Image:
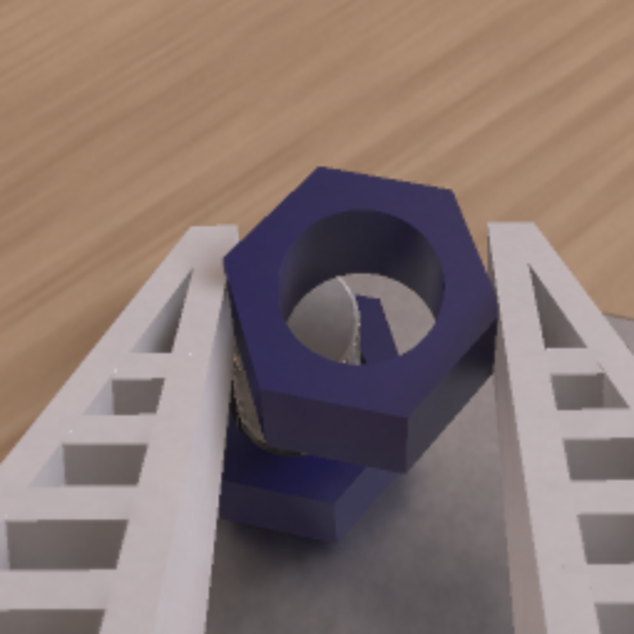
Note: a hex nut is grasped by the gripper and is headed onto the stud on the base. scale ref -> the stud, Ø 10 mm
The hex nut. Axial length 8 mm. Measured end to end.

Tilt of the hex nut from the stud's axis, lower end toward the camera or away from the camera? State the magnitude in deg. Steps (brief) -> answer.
If it were straight, the hex nut would be seen about 24° from end-on
It's seen about 26° from end-on
Its back end leans 26 - 24 = 2° away from the camera, so its lower end points toward the camera
So: Toward, 2 degrees
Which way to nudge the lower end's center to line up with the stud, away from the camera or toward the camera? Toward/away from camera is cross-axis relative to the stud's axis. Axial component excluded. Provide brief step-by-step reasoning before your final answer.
Lower end at (361,346), stud at (291,320)
Gap along the axis ≈ 3.6 mm
Pushed straight on, it lands at (362,369)
Its miss has a component of 55.4 px toward the camera
Scale that way ≈ 13.66 px/mm
Offset = 55.4 / 13.66 = 4.1 mm
So: Away
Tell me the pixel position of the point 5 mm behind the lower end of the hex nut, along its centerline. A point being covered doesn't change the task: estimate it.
(360,310)
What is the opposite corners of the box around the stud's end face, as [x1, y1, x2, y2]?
[224, 258, 358, 386]
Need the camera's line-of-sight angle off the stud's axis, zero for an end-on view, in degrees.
25 degrees
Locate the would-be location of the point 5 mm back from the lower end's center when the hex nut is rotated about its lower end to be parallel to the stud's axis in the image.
(359,313)
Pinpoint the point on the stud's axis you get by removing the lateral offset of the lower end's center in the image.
(289,297)
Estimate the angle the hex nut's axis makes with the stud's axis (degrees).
2 degrees
